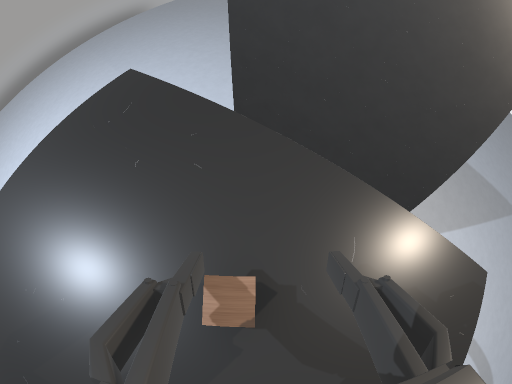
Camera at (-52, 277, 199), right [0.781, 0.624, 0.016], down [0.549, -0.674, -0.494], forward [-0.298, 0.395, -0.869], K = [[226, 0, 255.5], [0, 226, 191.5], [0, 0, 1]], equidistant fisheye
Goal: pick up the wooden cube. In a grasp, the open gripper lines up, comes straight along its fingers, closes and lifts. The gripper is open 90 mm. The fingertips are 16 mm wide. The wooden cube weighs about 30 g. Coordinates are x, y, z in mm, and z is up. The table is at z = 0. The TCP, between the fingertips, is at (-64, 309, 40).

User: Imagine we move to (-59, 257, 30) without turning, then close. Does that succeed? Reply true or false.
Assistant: true

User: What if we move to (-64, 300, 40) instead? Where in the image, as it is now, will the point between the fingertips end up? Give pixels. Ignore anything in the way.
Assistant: (259, 272)

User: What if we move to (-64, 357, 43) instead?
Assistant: (304, 213)
